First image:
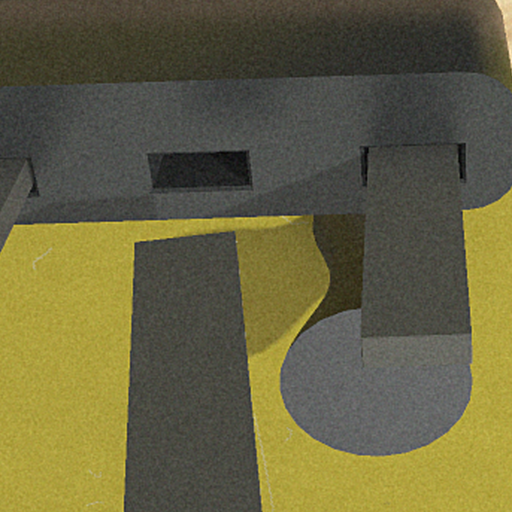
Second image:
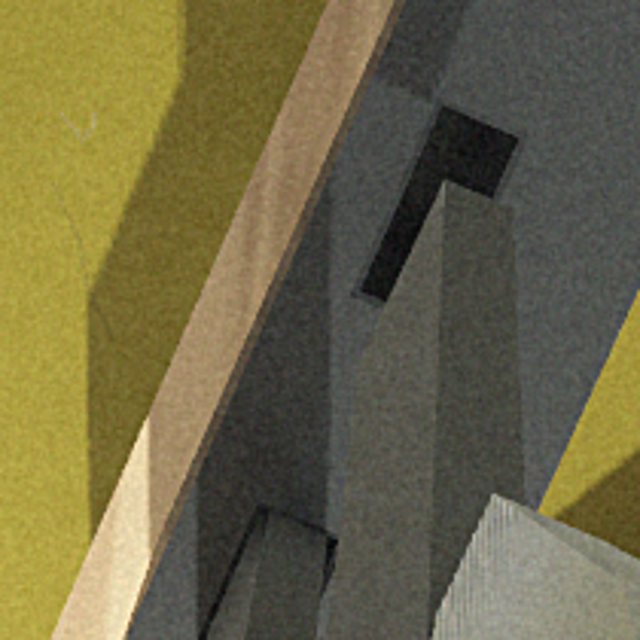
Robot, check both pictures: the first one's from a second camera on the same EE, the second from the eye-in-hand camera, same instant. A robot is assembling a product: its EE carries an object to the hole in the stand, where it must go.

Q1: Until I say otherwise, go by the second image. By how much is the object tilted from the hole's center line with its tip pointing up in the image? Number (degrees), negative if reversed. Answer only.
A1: +10
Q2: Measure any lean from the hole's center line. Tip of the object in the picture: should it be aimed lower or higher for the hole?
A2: lower
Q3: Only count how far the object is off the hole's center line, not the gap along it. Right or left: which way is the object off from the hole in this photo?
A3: It's off to the left.
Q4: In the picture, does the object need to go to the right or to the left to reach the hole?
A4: It needs to go to the right.
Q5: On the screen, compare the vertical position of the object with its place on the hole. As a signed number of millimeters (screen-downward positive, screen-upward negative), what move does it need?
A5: -1.5 mm
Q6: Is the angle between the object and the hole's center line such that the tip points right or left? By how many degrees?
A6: right, 1°
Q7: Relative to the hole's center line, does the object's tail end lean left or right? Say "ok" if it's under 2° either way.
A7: ok
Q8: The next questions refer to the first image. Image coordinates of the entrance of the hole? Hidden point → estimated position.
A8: (198, 171)
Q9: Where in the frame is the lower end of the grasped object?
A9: (187, 250)
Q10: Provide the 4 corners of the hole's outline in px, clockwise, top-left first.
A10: (146, 156), (245, 153), (249, 187), (152, 190)
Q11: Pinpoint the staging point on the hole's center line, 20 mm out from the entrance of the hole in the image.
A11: (182, 233)
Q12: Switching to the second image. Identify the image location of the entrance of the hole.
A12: (439, 215)
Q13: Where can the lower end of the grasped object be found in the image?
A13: (435, 284)
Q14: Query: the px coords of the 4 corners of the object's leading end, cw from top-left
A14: (445, 178), (512, 207), (425, 387), (359, 359)
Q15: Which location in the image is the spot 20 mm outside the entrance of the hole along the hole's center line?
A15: (442, 253)
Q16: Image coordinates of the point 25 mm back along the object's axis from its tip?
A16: (429, 409)
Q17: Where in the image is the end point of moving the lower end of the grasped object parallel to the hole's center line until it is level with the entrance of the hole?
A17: (432, 233)
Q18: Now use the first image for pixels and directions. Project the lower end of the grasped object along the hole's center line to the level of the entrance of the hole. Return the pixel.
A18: (207, 171)
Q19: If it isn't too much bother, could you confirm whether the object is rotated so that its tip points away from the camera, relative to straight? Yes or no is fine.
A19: Yes
